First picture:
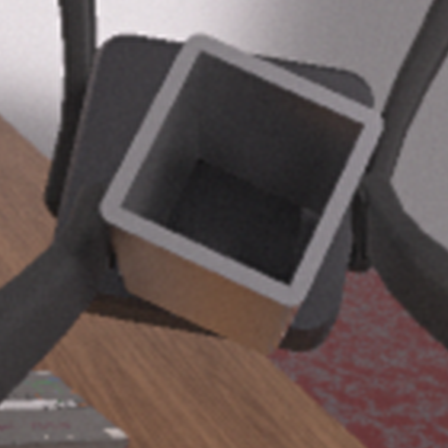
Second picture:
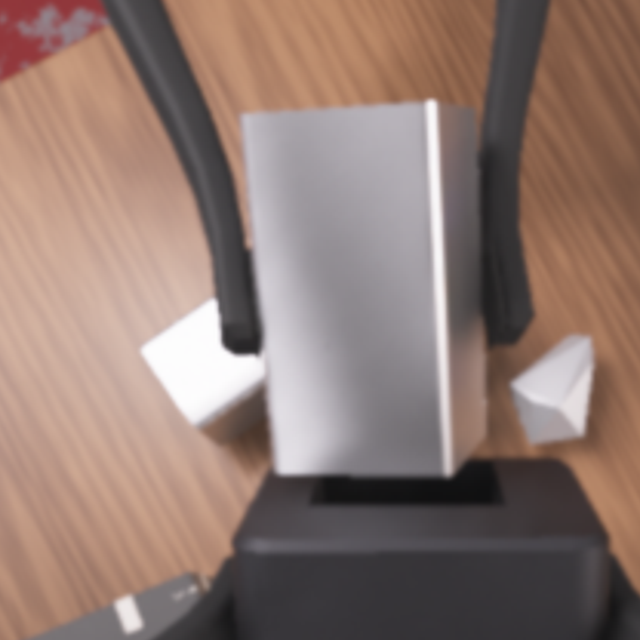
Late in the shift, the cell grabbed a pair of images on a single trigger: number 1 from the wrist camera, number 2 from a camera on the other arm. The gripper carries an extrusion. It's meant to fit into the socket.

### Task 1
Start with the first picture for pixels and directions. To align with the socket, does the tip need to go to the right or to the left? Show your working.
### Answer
Tip at (231, 248), socket at (217, 217)
Gap along the axis ≈ 3.7 mm
Pushed straight in, it lands at (231, 252)
Its miss has a component of 14.5 px to the right
Scale that way ≈ 5.44 px/mm
Offset = 14.5 / 5.44 = 2.7 mm
Answer: Left
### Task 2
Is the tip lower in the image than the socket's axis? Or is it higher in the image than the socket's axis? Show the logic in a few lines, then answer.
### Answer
Tip at (231, 248), socket at (217, 217)
Gap along the axis ≈ 3.7 mm
Pushed straight in, it lands at (231, 252)
Its miss has a component of 34.9 px toward the bottom of the picture
Scale that way ≈ 5.31 px/mm
Offset = 34.9 / 5.31 = 6.6 mm
Answer: Lower
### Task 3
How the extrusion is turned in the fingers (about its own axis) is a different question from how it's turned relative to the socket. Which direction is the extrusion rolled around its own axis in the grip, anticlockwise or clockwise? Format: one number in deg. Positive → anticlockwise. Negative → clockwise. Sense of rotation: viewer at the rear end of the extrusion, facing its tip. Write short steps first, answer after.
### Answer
Across its tip, its midline runs from (156, 213) to (306, 283)
Square in the fingers, that would run from (147, 250) to (314, 246)
So it's rolled about 27° clockwise
Answer: -27
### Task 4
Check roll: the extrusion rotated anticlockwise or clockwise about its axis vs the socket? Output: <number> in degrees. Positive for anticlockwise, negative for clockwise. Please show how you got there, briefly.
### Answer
Across its tip, its midline runs from (156, 213) to (306, 283)
Matched to the socket, that would run from (149, 232) to (313, 263)
So it's rolled about 15° clockwise
Answer: -15
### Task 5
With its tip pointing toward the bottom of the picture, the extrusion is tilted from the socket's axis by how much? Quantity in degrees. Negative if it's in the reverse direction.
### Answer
0
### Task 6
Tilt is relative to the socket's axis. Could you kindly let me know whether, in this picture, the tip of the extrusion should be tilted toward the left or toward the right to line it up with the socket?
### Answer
The tip should be tilted toward the right.
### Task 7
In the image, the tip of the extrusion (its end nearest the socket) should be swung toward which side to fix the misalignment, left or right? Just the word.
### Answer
right
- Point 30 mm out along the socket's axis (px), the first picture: (212, 174)
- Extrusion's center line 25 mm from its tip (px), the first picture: (236, 215)
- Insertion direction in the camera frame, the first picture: [0.01, 0.25, 0.97]
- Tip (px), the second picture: (385, 451)
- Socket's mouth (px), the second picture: (407, 481)
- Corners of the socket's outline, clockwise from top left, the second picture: (322, 460), (492, 459), (506, 505), (307, 506)
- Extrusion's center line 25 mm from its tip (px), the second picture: (375, 301)
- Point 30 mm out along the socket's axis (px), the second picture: (405, 296)
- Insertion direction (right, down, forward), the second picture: [0.00, 0.95, 0.32]
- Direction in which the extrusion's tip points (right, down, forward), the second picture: [0.05, 0.94, 0.33]
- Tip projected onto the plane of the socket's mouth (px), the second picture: (385, 472)
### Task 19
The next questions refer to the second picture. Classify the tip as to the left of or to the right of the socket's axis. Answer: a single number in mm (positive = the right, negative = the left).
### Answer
-3.7
